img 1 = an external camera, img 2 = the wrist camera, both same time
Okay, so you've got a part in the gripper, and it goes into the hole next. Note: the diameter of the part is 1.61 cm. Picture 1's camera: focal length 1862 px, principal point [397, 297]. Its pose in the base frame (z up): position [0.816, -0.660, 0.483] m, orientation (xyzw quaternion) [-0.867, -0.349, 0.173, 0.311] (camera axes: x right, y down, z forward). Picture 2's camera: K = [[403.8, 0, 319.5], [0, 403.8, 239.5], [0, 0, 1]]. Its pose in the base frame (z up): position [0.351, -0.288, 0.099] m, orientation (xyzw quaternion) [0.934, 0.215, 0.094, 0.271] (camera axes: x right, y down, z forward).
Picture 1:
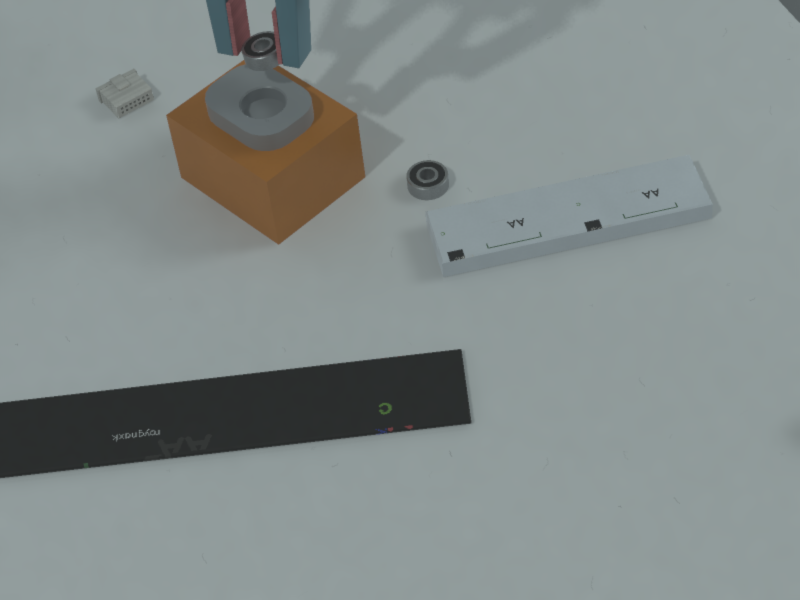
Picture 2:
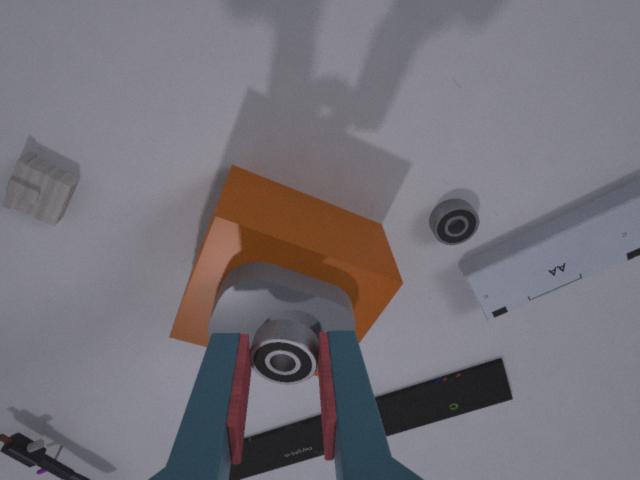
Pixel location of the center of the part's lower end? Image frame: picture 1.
[266, 56]
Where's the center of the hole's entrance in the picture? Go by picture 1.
[263, 102]
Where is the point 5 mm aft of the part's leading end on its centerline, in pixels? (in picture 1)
[262, 46]
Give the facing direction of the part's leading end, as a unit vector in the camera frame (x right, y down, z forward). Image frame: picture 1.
[0.22, 0.68, 0.70]
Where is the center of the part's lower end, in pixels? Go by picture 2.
[286, 343]
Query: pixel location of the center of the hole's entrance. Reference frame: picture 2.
[291, 333]
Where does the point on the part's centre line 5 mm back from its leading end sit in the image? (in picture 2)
[283, 359]
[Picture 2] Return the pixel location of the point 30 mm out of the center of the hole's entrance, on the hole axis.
[291, 433]
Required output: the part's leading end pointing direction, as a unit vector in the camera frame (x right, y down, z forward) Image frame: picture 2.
[0.09, -0.54, 0.84]
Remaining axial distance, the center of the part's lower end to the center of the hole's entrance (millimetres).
13.2 mm
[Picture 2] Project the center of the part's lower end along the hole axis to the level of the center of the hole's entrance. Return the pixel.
[287, 306]
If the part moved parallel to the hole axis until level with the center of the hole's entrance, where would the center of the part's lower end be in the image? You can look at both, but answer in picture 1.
[271, 83]
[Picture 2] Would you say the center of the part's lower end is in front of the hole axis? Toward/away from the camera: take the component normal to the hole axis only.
yes
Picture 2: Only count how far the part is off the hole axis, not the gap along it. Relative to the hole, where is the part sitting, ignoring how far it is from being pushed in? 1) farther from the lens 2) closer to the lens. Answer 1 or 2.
2
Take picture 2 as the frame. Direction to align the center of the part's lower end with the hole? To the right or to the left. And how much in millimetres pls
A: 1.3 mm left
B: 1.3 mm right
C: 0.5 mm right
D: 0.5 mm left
B
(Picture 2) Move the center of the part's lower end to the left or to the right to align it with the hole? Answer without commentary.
right
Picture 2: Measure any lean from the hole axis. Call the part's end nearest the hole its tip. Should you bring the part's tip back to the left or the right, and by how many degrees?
The left, 8°
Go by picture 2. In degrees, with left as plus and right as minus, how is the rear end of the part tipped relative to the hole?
+8°
